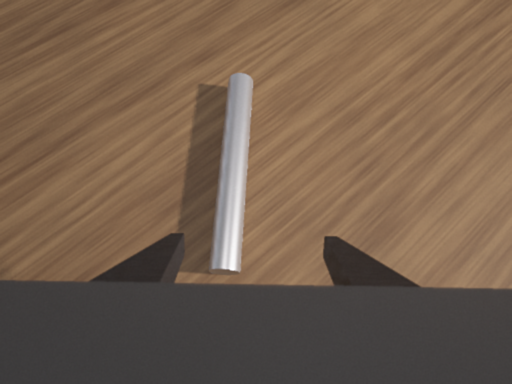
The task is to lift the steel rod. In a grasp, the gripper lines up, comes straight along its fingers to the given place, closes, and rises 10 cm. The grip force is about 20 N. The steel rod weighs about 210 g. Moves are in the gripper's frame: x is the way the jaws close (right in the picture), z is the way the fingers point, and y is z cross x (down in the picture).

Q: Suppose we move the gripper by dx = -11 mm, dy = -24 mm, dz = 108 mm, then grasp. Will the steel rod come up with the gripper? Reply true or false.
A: false
